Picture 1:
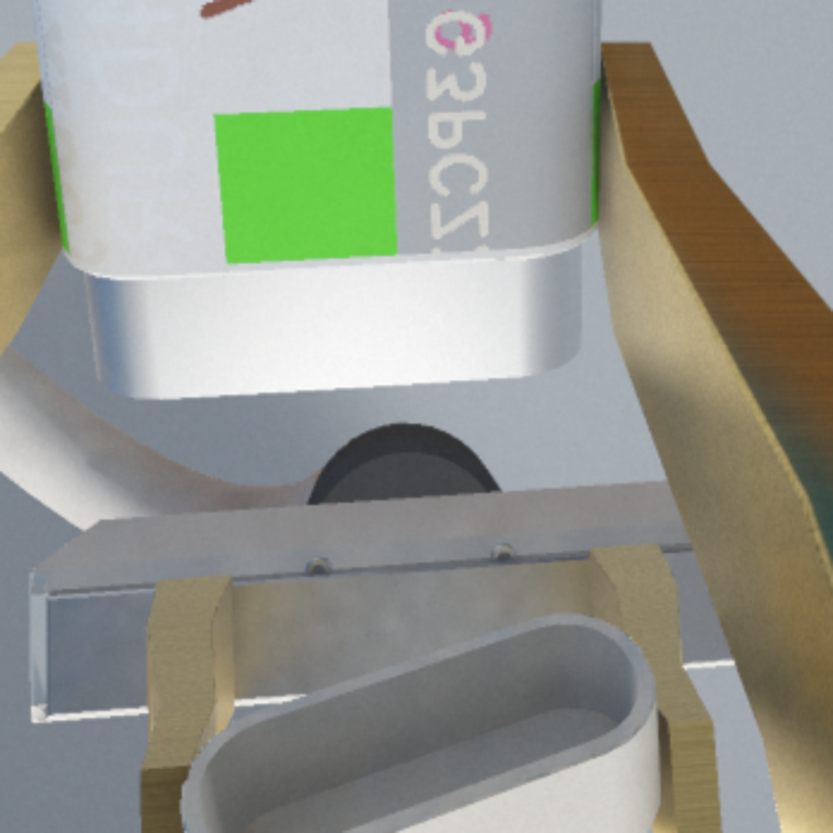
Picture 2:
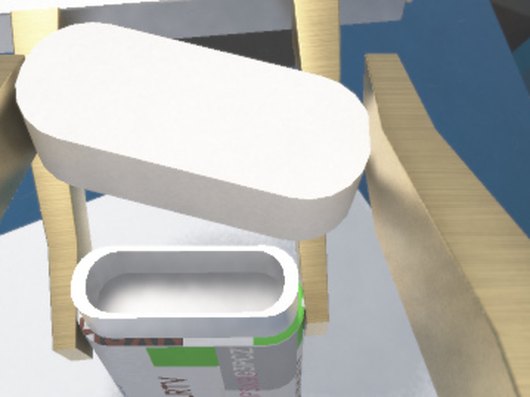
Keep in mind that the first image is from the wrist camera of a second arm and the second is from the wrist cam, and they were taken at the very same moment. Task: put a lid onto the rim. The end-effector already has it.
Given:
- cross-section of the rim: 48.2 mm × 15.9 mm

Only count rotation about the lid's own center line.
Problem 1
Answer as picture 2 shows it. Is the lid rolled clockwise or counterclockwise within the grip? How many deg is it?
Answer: 14° clockwise

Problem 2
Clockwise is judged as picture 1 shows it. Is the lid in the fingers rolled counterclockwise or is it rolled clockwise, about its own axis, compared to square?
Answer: counterclockwise

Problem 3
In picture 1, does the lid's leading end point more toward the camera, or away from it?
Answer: toward

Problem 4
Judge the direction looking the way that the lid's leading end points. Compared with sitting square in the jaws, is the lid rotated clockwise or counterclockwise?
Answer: clockwise
